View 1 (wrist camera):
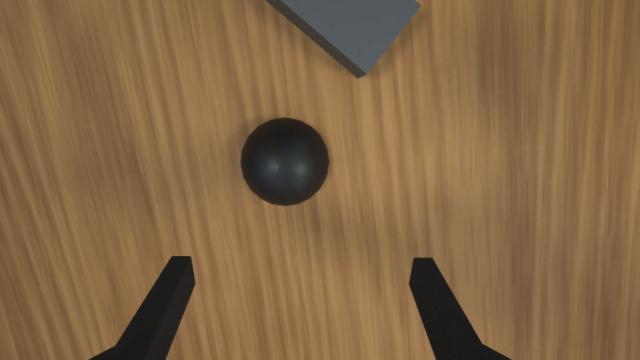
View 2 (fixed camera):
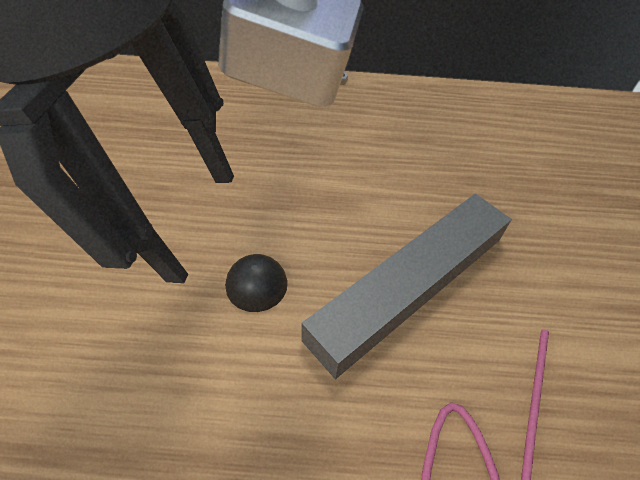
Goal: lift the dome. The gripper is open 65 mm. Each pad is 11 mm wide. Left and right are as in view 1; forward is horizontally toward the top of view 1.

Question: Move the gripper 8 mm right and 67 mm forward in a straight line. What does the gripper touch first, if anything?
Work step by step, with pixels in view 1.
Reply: Path of the gripper's tip: (303, 271) to (333, 34)
Height above the table: 69 mm to 69 mm
Nothing is in the way.
Answer: Nothing
